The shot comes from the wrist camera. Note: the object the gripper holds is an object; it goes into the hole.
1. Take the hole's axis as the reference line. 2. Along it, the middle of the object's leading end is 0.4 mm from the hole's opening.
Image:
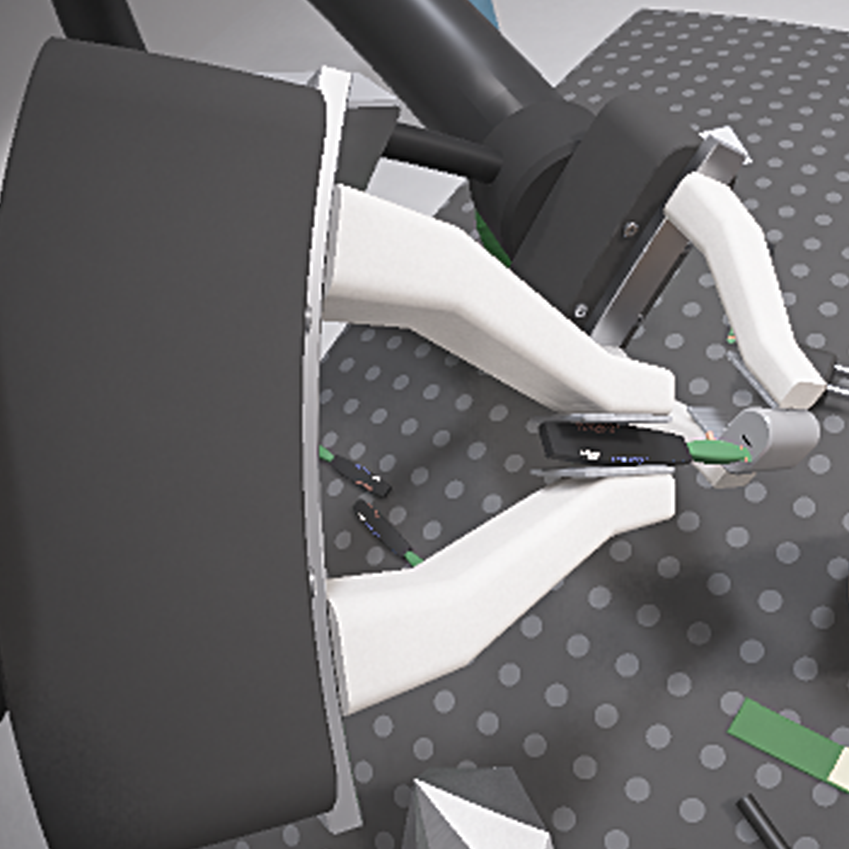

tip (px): (749, 454)
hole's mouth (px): (746, 440)
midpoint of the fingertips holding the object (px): (644, 444)
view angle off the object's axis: 31°
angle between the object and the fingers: 6°
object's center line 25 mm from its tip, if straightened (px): (691, 458)
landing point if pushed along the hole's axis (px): (750, 454)
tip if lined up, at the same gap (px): (745, 441)
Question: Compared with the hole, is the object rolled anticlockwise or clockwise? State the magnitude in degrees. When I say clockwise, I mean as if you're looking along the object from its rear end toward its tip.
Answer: Hard to tell from this view: probably between 23° clockwise and 21° anticlockwise. A closer look or another angle would help.
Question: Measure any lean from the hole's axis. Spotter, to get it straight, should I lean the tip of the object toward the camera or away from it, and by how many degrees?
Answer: Toward the camera, 5°
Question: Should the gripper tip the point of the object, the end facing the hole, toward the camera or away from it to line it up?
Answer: Toward the camera
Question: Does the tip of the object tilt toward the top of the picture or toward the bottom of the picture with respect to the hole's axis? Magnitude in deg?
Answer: 4° down
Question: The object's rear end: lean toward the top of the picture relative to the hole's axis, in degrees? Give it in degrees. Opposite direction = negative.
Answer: 4
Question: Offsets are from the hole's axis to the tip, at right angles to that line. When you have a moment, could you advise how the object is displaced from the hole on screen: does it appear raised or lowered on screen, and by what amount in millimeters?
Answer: Lowered, 4 mm
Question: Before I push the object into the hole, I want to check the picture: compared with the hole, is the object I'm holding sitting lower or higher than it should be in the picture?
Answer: lower
